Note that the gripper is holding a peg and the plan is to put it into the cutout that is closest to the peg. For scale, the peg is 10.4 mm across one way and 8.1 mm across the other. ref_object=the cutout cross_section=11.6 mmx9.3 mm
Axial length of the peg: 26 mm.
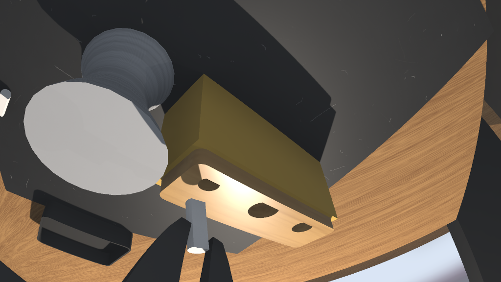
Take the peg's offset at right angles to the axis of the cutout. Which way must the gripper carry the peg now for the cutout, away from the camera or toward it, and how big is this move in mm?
Toward the camera, 4 mm.
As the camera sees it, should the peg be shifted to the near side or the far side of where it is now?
the near side
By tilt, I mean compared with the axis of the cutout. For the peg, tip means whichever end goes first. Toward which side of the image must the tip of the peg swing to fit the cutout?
Right
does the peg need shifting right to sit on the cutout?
yes
